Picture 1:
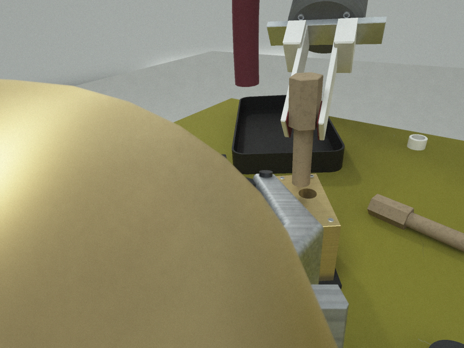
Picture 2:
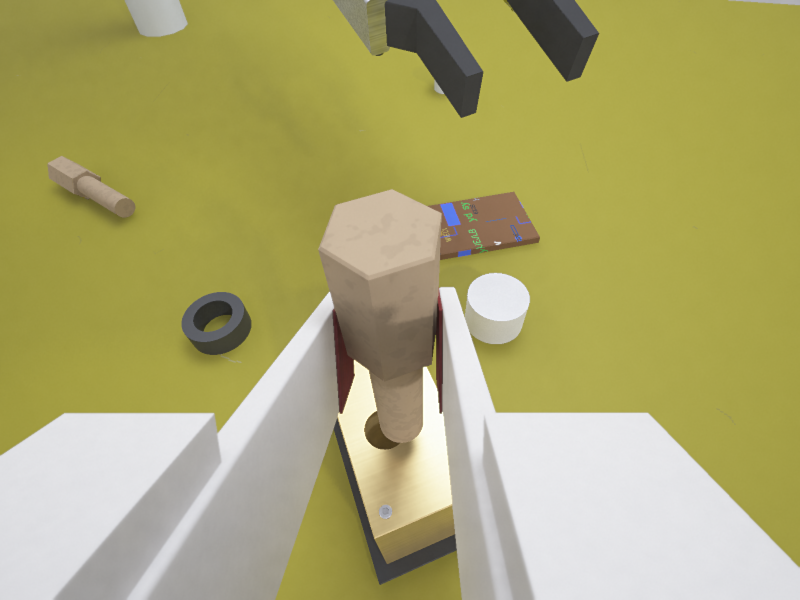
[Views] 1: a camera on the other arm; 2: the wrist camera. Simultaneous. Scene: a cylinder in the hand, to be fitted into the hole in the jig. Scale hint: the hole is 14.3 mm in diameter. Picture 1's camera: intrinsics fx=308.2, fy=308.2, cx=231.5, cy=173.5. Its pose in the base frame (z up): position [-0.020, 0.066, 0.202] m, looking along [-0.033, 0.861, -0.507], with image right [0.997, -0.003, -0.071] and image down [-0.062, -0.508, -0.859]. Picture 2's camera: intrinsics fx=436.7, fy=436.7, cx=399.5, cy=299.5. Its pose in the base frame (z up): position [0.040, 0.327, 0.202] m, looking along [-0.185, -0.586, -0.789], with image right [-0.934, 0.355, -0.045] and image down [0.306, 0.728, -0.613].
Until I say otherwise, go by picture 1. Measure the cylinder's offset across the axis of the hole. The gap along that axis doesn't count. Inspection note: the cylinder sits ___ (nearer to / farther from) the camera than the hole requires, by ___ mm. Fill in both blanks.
Farther from, 2 mm
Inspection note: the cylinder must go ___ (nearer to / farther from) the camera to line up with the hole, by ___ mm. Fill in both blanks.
Nearer to, 2 mm
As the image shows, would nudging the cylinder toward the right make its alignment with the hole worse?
No
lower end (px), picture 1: (300, 182)
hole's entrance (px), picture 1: (307, 193)
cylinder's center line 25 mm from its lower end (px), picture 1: (302, 154)
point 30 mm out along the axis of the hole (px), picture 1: (309, 160)
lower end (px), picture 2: (401, 421)
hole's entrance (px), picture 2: (385, 428)
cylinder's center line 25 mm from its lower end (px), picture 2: (397, 385)
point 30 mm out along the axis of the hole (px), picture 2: (377, 388)
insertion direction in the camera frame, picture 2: [0.04, 0.61, 0.79]
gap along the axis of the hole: 9 mm
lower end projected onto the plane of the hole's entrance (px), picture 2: (402, 431)
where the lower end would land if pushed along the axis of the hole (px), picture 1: (300, 191)
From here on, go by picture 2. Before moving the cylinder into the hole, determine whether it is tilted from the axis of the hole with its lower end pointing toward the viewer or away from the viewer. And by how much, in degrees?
0 deg
